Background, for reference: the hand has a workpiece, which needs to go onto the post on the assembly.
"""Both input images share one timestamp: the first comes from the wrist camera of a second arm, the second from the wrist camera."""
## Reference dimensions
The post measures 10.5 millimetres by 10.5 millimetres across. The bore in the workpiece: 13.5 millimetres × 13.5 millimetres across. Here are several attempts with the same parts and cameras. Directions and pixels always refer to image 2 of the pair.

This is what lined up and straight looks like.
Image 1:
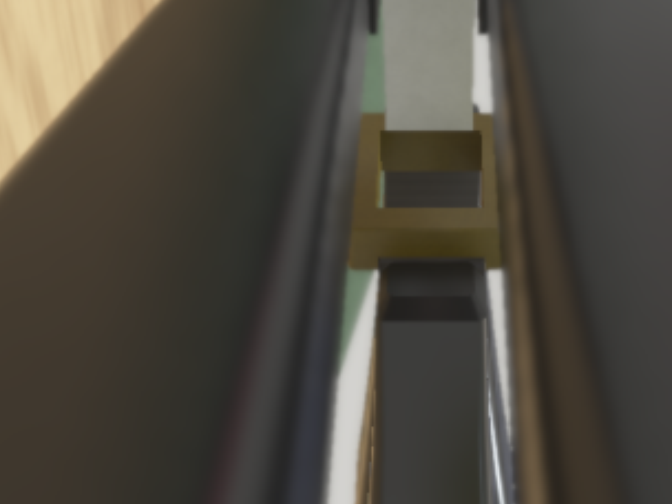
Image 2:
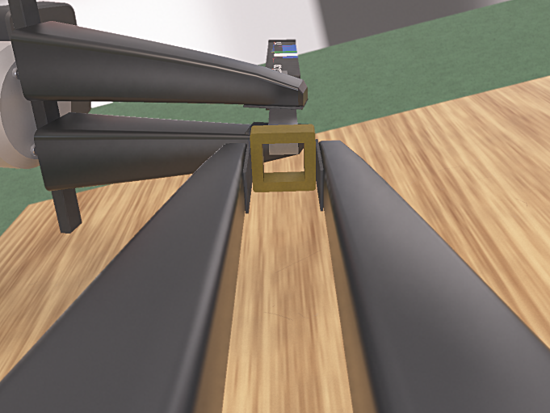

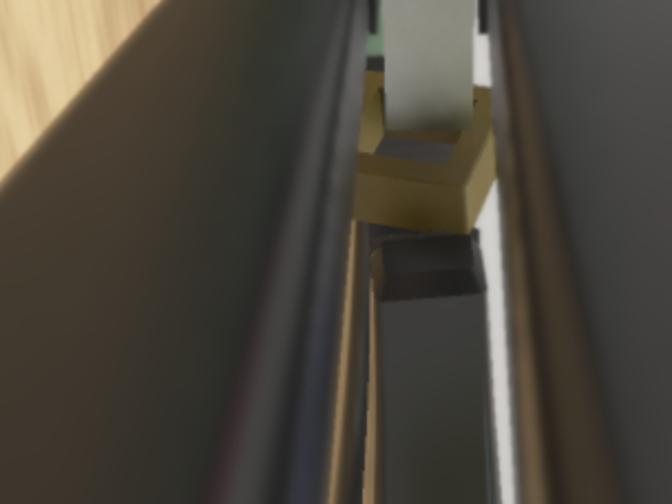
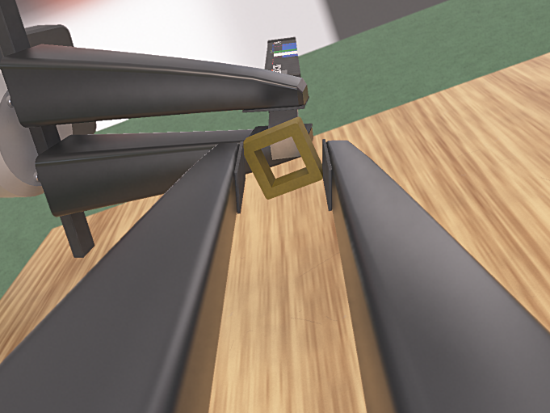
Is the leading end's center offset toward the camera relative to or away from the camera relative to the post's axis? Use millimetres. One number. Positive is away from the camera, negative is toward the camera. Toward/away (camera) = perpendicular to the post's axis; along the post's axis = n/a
2.4
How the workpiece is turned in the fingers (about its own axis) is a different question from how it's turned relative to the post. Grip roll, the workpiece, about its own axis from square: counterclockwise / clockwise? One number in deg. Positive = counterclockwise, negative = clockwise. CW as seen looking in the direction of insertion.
23
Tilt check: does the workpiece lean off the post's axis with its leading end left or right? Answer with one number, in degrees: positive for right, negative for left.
9
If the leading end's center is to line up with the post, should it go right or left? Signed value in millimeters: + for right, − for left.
0.2
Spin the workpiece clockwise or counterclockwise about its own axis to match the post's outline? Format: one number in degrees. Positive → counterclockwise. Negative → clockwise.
-18
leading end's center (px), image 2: (284, 154)
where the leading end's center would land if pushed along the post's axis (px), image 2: (284, 150)
